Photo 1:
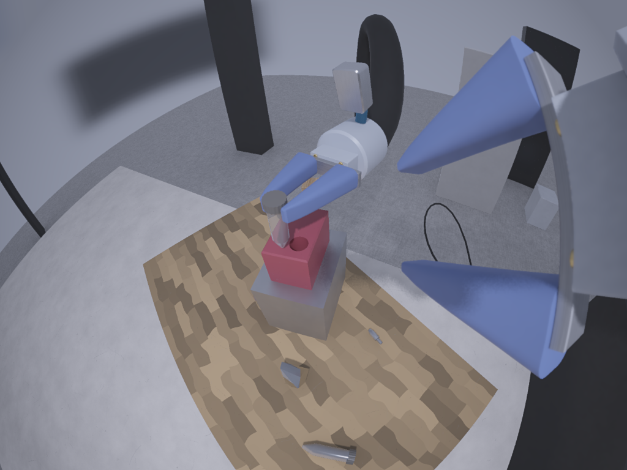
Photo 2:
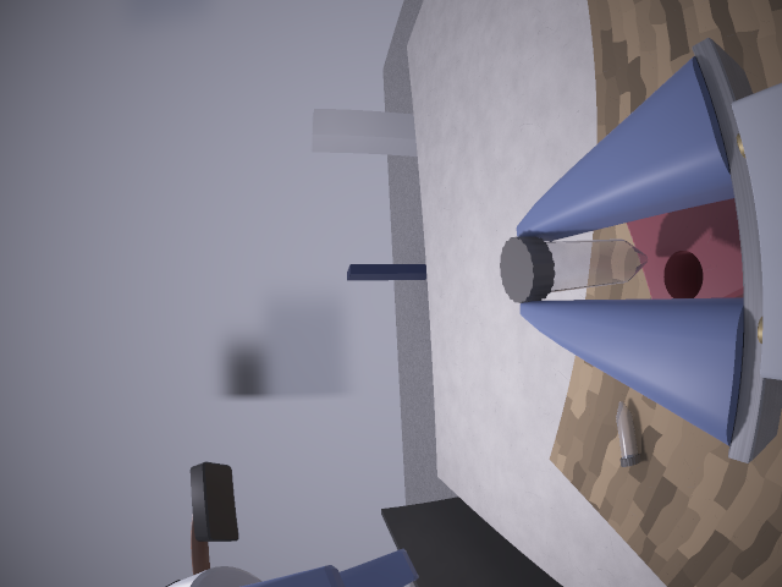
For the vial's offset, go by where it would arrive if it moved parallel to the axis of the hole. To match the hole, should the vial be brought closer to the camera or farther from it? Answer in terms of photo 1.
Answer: Farther
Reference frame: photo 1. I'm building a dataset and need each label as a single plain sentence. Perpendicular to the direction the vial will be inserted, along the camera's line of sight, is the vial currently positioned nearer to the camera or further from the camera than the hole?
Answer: It is positioned nearer to the camera.
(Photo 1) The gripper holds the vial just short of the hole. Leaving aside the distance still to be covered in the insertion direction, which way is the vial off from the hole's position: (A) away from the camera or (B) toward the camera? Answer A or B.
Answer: B
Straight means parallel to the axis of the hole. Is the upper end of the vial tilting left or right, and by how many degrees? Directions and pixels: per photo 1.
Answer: Right, 2 degrees
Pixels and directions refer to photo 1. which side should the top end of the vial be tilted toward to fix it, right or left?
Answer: left
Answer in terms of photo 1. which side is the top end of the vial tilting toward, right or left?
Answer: right
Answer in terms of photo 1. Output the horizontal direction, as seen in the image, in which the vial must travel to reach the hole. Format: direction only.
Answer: right
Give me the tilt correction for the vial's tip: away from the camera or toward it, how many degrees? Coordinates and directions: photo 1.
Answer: Toward the camera, 4°
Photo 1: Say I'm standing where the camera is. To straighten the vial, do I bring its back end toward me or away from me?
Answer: Away
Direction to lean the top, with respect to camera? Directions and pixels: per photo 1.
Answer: Away from the camera.
